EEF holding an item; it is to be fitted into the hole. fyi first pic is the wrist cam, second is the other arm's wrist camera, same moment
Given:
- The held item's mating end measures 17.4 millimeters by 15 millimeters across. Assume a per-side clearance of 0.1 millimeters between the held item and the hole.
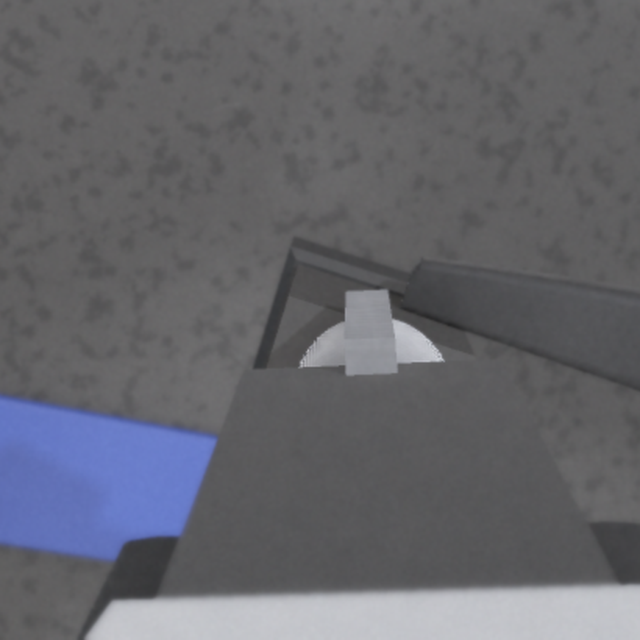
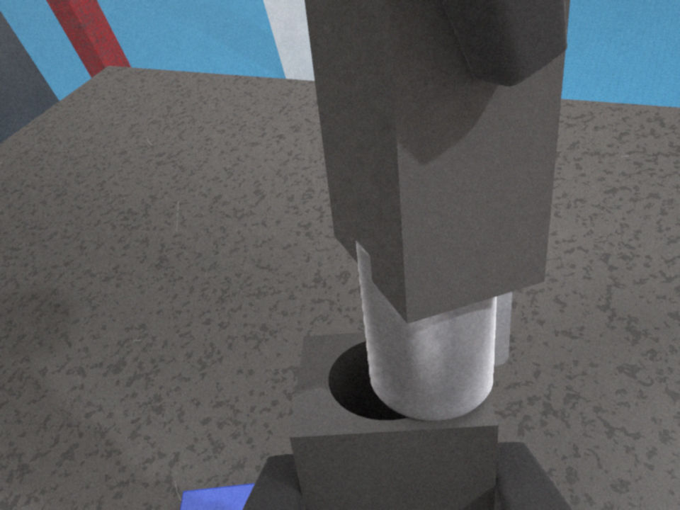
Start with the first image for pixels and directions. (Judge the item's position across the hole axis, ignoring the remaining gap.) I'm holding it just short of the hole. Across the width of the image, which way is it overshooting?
To the right.
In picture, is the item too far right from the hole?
Yes
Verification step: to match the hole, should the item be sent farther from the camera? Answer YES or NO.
YES
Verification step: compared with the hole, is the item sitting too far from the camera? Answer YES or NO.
NO
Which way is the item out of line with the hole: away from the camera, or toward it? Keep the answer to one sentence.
It is out of line toward the camera.
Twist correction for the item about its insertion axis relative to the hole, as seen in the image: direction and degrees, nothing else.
clockwise 21°
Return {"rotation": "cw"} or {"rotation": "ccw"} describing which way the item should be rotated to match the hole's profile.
{"rotation": "cw"}
